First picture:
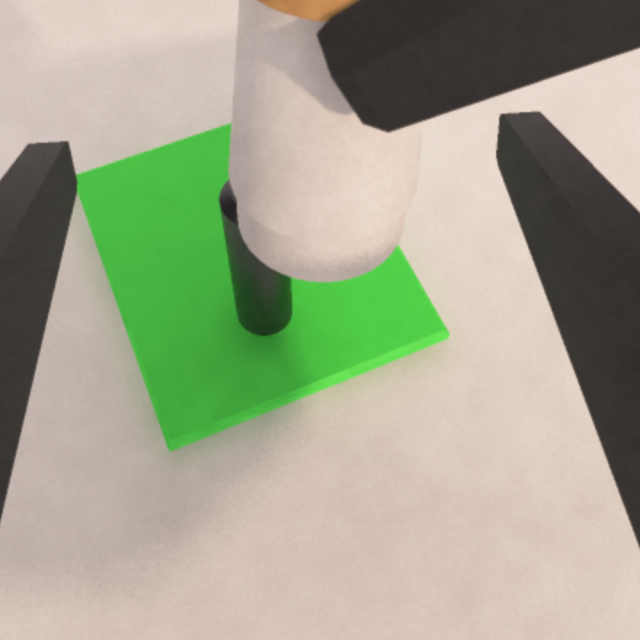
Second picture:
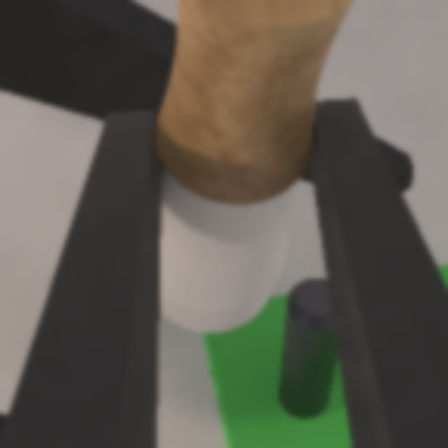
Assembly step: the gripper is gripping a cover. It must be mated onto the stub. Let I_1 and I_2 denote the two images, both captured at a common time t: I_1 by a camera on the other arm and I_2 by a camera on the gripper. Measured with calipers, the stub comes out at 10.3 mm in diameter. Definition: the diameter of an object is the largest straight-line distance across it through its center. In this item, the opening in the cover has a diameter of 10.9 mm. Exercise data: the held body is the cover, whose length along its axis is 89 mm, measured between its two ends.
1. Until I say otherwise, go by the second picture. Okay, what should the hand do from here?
Swing the cover's top 6.2° to the left and 2.7° away from the viewer, pivoting on its lower end. Move the cover 0.0177 m to the right and 0.0075 m away from the viewer. Then guide it straight on.
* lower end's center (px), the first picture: (320, 216)
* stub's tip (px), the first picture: (252, 190)
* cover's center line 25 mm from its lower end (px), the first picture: (331, 50)
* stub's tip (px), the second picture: (317, 298)
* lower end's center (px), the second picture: (207, 273)
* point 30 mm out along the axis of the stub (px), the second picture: (331, 194)
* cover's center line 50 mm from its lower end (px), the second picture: (248, 65)
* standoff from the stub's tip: 0.0180 m
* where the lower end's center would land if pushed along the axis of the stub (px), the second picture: (208, 330)
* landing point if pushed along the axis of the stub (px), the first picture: (319, 289)

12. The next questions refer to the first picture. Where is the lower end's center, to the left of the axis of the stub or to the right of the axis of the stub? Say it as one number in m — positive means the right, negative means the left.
0.0088

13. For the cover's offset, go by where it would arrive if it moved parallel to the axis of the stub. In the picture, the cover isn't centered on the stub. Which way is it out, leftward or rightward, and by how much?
Rightward, 8.8 mm

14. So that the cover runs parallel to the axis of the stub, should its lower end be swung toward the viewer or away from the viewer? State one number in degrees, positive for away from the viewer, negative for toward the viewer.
6.4

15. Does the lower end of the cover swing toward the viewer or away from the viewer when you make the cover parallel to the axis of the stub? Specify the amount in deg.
away, 6.4°
